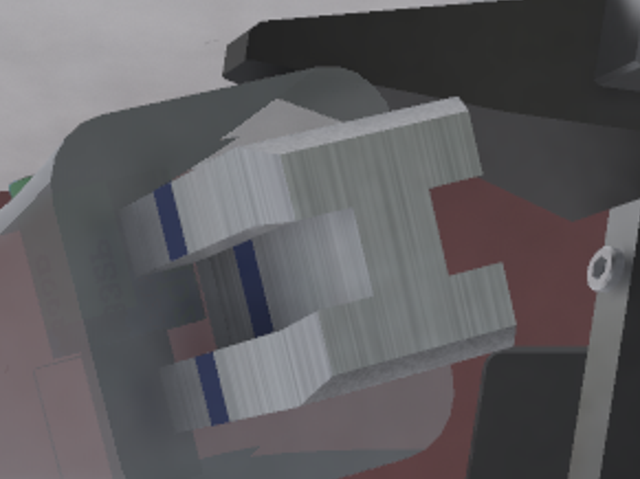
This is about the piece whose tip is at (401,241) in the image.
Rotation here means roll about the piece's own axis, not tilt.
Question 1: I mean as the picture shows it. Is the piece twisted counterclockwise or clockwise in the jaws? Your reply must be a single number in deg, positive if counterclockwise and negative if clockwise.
25
